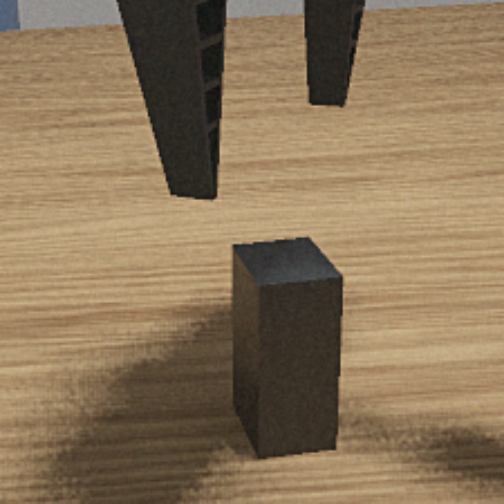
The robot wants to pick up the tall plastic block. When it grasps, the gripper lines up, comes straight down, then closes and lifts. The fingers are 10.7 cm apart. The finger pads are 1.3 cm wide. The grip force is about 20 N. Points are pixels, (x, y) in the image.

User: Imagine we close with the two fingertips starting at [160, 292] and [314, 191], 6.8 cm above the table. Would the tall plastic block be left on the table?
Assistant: Yes.
